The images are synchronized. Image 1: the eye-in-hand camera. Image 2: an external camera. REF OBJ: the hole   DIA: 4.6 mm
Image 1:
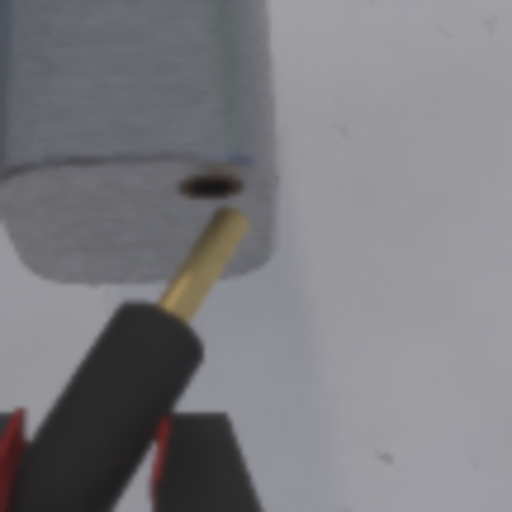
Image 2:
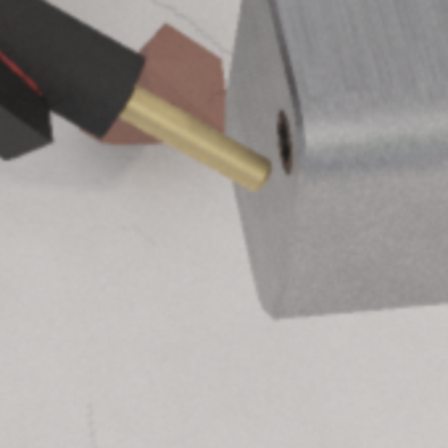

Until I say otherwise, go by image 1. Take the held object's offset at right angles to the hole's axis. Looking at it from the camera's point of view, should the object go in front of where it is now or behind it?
front
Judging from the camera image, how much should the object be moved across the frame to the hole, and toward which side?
2.4 mm toward the left
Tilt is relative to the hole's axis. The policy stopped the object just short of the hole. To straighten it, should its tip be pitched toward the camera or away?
Its tip should be pitched toward the camera.
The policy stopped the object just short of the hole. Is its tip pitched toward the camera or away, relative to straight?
Its tip is pitched away from the camera.
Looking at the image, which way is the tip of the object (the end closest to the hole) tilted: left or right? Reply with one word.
right
